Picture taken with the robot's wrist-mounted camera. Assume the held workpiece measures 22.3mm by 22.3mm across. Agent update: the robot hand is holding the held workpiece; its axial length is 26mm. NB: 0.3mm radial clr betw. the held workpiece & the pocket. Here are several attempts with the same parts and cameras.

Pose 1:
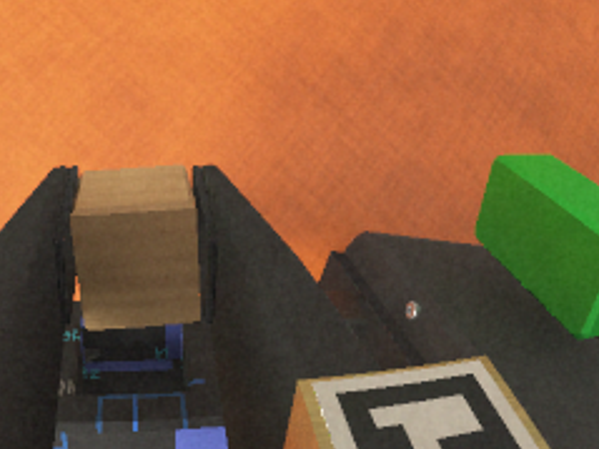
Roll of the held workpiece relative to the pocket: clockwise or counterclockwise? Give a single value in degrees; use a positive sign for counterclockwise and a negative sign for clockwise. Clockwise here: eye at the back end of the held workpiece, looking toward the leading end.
-1
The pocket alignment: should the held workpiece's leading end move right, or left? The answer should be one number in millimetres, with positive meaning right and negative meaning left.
-3
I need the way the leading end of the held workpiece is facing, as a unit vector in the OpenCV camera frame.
[0.06, 0.96, 0.28]

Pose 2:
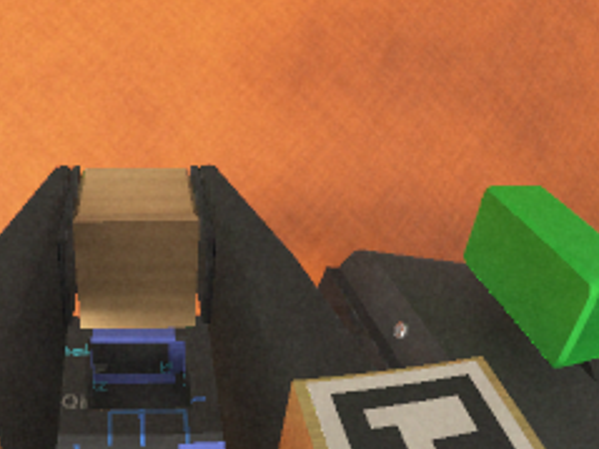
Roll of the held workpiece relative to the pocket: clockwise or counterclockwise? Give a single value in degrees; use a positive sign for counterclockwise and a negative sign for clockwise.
0
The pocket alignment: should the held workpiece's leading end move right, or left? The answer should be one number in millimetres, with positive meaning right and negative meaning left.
0
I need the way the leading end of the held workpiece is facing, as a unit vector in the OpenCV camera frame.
[-0.01, 0.94, 0.35]

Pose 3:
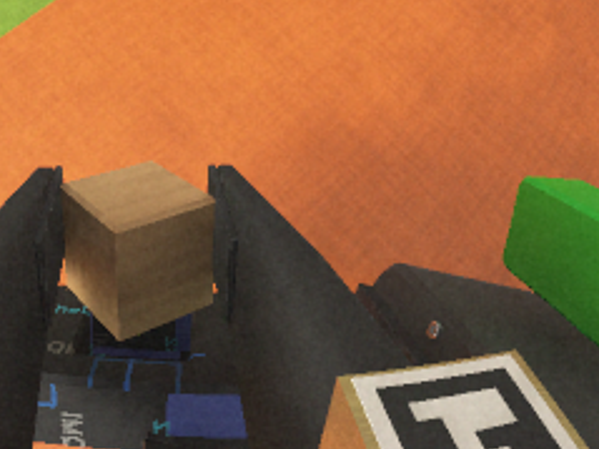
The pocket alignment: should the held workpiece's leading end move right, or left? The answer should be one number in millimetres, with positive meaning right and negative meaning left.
0
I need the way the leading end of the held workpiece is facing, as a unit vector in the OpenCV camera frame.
[-0.01, 0.93, 0.36]

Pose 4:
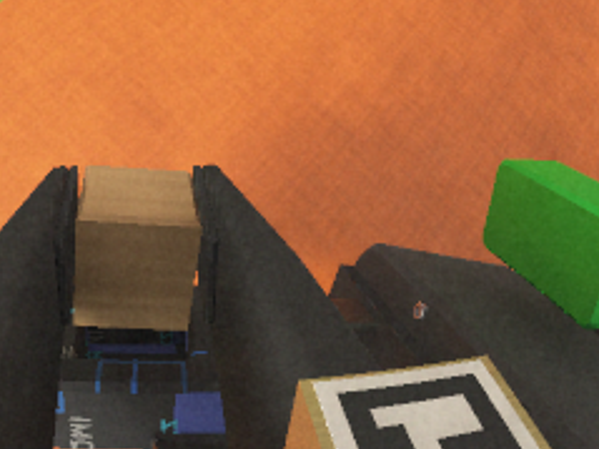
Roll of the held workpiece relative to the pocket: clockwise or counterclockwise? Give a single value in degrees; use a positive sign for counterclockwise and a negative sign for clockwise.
2
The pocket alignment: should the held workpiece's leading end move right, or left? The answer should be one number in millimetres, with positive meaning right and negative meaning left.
1
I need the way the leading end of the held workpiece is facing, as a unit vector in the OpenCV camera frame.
[-0.09, 0.93, 0.37]

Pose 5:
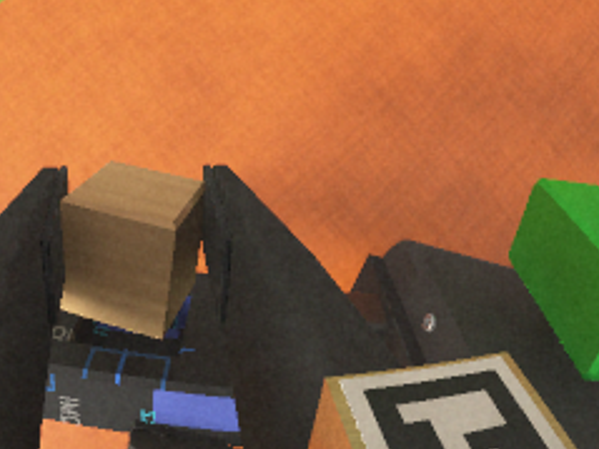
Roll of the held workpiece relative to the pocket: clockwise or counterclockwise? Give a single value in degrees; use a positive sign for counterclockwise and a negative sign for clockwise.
-10
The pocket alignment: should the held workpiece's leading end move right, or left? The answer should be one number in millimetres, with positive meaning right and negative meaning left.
1
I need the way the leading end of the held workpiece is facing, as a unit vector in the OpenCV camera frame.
[-0.10, 0.94, 0.33]

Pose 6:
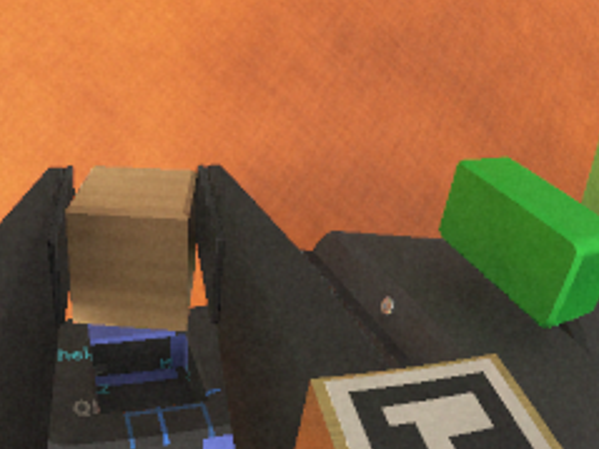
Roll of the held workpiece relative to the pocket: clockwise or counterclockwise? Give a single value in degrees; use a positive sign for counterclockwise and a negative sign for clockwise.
-18
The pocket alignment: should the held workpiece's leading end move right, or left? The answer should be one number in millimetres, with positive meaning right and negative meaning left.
2
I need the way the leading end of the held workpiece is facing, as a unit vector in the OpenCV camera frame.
[0.00, 0.95, 0.31]

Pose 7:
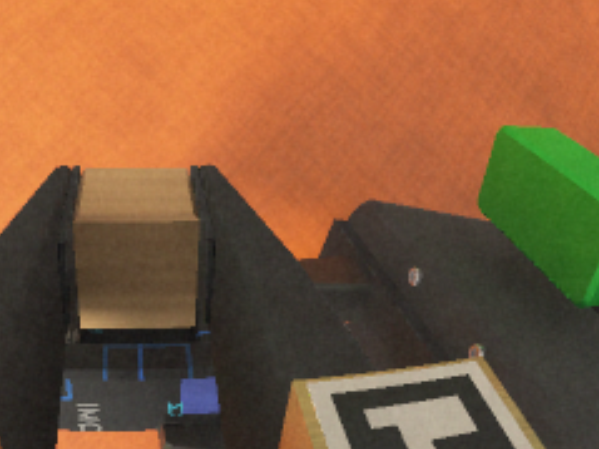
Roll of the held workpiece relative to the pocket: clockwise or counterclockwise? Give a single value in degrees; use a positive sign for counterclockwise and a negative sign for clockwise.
0
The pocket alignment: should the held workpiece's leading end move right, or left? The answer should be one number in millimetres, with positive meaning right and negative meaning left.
0
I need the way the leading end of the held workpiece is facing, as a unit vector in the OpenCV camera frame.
[-0.01, 0.93, 0.36]

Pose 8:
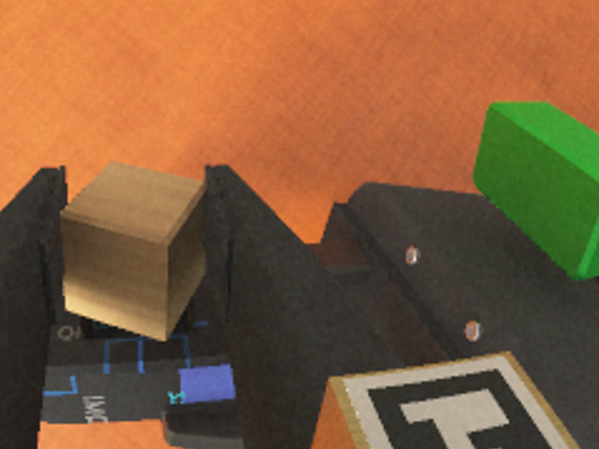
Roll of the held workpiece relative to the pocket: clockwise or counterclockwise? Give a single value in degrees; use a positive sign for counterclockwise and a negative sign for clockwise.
-25
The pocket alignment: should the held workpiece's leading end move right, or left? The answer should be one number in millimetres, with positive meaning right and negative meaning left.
0
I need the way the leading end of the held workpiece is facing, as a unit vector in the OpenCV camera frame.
[-0.02, 0.89, 0.45]
